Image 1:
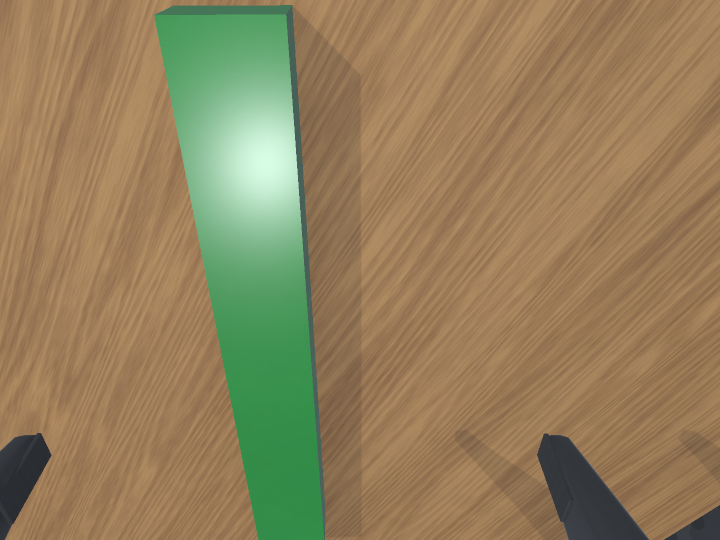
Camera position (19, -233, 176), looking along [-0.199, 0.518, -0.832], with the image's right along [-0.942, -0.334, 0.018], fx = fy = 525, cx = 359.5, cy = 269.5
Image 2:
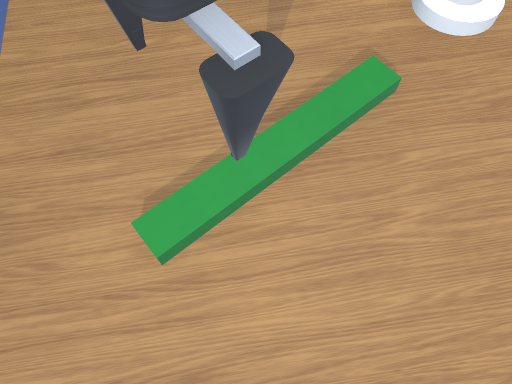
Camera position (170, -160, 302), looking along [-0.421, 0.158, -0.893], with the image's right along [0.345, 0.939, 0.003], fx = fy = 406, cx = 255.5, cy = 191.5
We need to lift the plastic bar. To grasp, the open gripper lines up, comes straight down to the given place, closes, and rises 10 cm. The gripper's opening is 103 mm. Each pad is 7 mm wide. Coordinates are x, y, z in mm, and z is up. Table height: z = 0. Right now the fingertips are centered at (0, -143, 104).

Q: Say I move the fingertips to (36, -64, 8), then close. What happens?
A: A finger hits the plastic bar on the way in.

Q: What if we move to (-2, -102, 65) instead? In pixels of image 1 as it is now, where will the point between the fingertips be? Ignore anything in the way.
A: (278, 420)
